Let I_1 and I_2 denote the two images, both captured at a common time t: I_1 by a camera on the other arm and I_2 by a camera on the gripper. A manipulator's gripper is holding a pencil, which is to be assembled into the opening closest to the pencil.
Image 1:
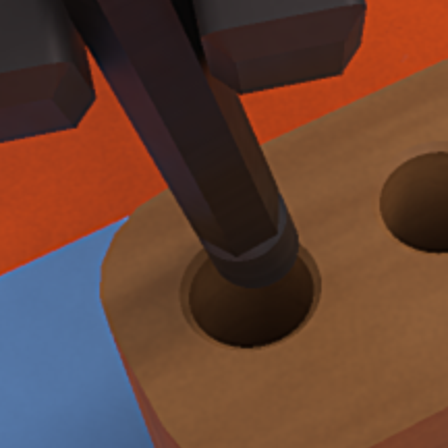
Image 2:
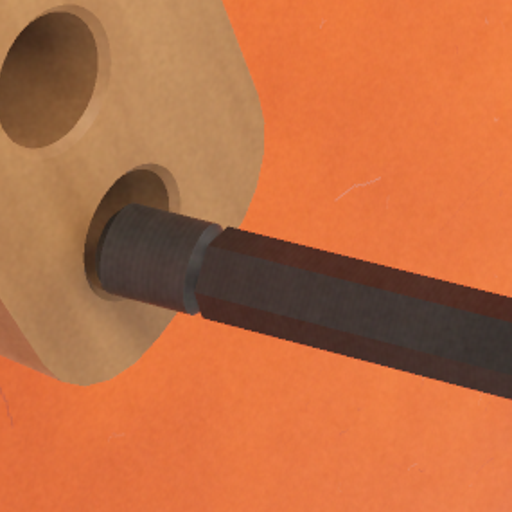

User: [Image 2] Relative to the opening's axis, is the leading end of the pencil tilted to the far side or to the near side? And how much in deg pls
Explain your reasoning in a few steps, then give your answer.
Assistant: If it were straight, the pencil would be seen about 54° from end-on
It's seen about 66° from end-on
Its rear end leans 66 - 54 = 12° to the far side, so its leading end points to the near side
Final answer: near side, 12°

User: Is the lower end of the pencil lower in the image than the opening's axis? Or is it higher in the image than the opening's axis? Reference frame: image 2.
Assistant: lower

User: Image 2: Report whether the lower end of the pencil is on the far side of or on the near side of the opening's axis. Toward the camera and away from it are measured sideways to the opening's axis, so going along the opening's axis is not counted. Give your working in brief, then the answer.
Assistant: Image 2: leading end at (112, 245), opening at (134, 232)
Image 1: leading end at (256, 249), opening at (250, 289)
Let g be the gap along the axis, d the offset away from image 2's camera, and s the offset downward in image 2
s ≈ 1.7 mm
In image 2 it looks -1.3 mm out along the axis: 0.81 g + 0.58 d = -1.3
In image 1 it looks 3.5 mm out along the axis: 0.52 g - 0.57 d + 0.64 s = 3.5
Solving: g = 0.9 mm, d = -3.4 mm
Final answer: near side

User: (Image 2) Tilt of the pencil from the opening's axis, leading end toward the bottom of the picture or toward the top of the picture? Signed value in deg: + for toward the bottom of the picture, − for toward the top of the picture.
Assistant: 6
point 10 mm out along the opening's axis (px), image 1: (236, 231)
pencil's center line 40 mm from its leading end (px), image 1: (167, 73)
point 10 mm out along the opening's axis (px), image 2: (221, 264)
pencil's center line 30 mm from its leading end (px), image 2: (432, 327)
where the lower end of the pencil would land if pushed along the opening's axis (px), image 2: (105, 242)
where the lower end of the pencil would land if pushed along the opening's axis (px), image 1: (257, 254)

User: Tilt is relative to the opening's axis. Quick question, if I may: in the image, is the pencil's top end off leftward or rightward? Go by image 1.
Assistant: It is off 5° leftward.
